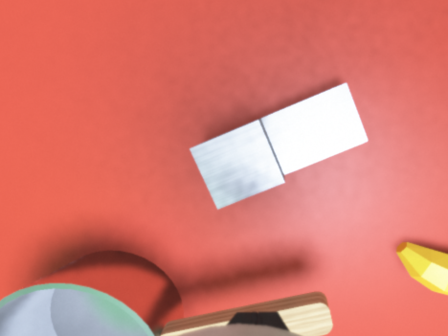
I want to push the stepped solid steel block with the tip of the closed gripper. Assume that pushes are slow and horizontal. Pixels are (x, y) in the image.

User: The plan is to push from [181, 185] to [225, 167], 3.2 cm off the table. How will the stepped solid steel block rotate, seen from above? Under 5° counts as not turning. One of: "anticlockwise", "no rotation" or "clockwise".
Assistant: no rotation
